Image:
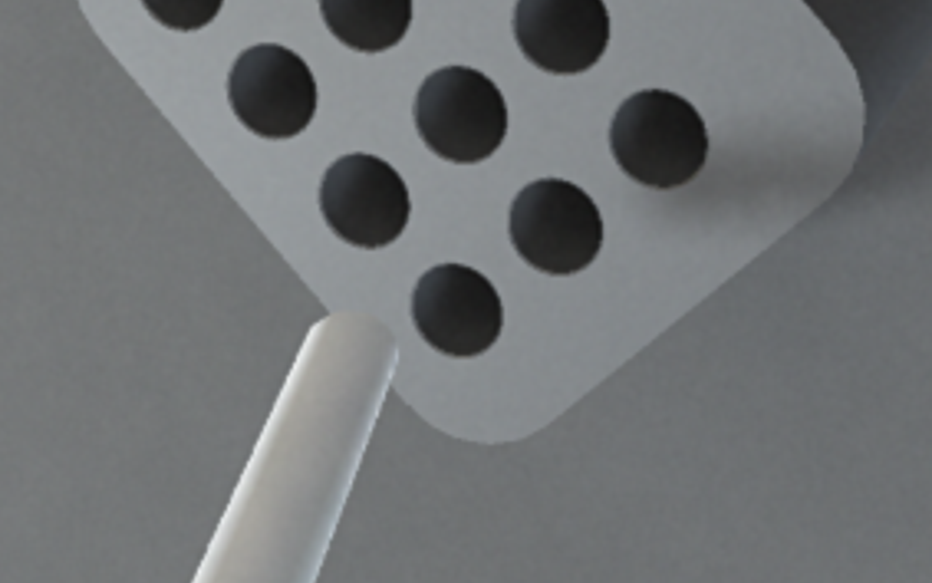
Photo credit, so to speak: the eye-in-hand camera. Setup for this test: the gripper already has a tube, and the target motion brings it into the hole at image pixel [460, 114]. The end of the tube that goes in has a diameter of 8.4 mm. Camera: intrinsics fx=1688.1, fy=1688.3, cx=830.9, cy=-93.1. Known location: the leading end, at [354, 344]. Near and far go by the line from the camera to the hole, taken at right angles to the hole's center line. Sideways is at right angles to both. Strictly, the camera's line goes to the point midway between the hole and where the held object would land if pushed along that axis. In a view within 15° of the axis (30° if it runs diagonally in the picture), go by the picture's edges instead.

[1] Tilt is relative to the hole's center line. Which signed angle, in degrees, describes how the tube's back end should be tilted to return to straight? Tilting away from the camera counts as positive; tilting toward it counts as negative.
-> +2°
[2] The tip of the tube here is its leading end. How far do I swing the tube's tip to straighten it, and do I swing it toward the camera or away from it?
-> 2°, toward the camera
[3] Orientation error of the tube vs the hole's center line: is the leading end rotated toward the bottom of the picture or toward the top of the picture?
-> Up
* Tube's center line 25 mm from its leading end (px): [270, 544]
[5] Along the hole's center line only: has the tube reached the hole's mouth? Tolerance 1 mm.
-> No
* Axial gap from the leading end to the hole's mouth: 0.0251 m
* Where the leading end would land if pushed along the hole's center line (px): [470, 249]
